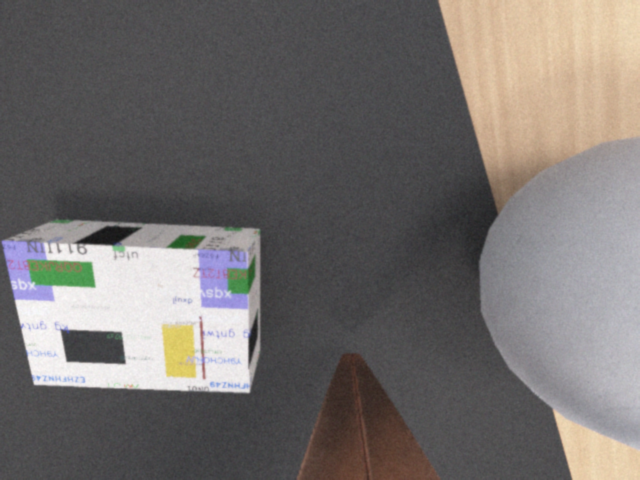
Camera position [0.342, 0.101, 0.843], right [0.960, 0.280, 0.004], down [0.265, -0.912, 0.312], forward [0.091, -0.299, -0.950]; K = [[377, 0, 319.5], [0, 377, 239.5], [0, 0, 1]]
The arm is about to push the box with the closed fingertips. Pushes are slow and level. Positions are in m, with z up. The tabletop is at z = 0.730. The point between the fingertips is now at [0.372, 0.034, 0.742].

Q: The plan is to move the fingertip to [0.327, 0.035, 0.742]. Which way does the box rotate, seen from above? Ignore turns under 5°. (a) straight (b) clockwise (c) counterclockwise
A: a
